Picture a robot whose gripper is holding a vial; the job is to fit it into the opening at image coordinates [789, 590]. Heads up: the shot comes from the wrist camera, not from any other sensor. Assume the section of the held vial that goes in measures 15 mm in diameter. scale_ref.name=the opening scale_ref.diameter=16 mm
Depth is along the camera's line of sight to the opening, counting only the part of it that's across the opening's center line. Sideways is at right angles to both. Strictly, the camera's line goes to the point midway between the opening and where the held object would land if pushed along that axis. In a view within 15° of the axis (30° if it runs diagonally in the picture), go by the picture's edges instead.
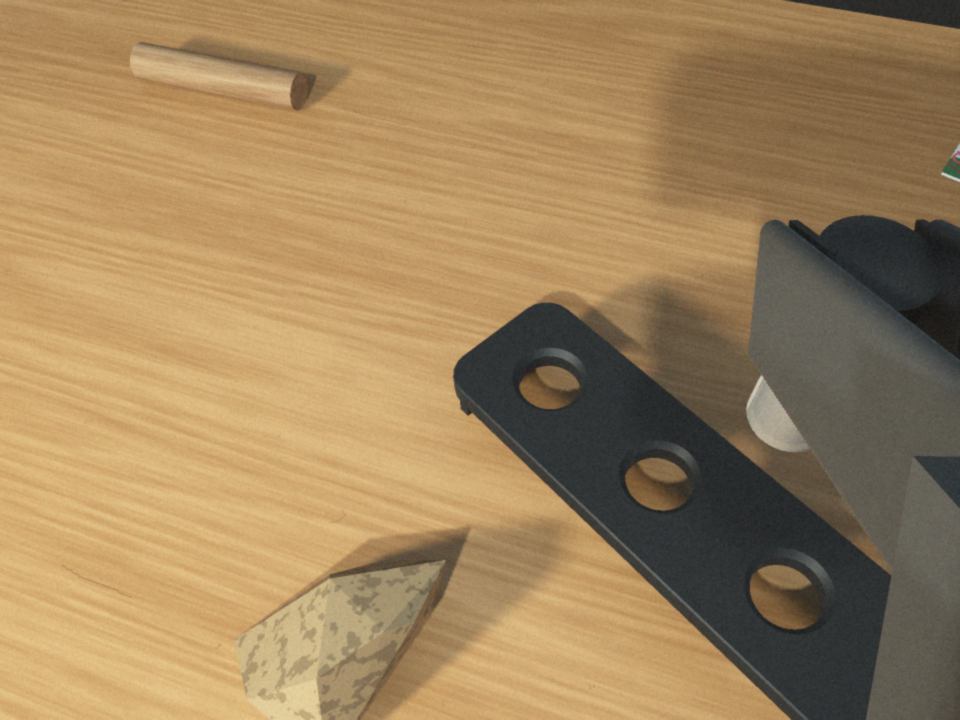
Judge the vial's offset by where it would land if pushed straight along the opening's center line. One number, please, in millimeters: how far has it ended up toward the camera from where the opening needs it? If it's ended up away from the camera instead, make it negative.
-10.2 mm

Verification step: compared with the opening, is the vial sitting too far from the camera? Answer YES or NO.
YES

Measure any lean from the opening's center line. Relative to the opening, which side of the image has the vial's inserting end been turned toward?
Left

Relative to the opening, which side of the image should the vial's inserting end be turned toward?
Right

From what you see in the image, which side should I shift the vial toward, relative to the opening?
The right

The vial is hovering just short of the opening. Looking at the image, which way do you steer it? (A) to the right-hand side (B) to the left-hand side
A
